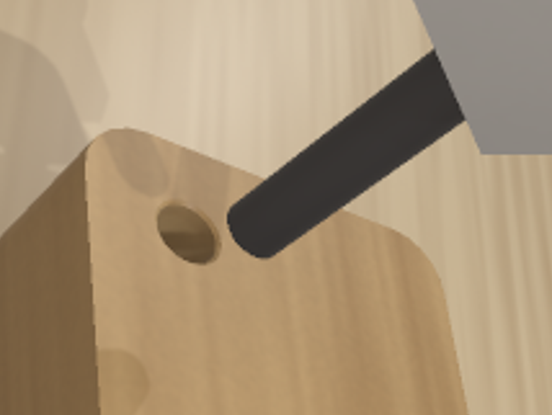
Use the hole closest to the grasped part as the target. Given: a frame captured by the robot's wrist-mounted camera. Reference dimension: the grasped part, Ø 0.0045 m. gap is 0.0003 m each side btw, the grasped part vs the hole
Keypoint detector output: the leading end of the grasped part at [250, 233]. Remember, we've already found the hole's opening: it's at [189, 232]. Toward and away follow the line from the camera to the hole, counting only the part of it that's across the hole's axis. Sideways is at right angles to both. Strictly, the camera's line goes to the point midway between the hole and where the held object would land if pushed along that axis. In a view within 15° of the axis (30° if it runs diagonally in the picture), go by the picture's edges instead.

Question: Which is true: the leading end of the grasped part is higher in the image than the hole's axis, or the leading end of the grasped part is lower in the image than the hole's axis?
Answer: lower
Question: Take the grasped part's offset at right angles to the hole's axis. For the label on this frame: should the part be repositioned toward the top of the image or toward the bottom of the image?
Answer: Top
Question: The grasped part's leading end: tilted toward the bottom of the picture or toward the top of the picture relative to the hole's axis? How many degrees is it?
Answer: 2° up
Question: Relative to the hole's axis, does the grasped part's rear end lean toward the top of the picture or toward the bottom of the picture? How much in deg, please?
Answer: 2° down
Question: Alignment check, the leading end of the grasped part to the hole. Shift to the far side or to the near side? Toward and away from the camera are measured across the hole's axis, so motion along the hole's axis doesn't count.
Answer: far side
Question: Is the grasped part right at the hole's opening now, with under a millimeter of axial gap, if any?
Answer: no
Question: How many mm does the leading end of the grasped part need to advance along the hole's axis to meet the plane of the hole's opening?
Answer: 7.8 mm
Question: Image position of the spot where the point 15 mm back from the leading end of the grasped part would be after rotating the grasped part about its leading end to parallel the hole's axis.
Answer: [386, 121]
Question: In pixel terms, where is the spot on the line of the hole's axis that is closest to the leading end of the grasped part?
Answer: [247, 181]
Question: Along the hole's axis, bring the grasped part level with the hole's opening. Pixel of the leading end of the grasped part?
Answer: [190, 282]
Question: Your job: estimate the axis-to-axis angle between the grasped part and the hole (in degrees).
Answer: 2
